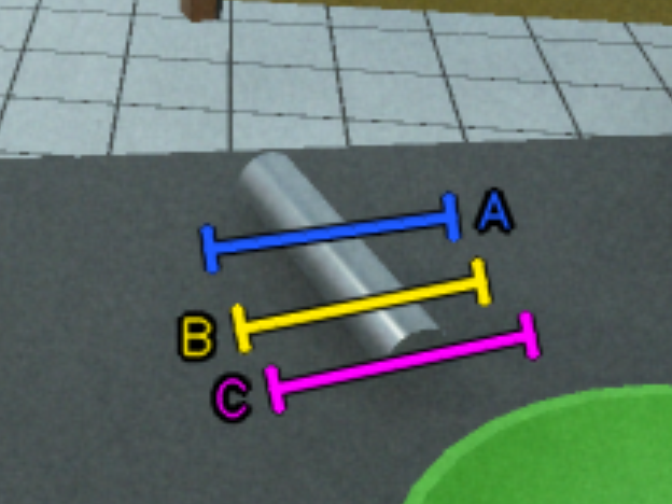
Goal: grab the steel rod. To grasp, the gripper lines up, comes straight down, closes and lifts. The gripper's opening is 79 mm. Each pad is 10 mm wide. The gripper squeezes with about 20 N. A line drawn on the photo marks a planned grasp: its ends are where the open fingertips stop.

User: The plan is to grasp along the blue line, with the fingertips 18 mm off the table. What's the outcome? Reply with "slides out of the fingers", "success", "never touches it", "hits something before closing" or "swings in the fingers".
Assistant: slides out of the fingers
